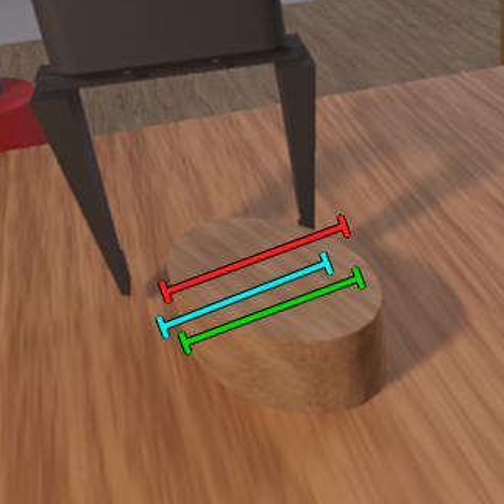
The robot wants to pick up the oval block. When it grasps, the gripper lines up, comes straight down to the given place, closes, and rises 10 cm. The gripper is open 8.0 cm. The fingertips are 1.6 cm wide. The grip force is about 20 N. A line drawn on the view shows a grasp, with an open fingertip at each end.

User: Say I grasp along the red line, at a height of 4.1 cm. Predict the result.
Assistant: The fingers miss it, and close on air.
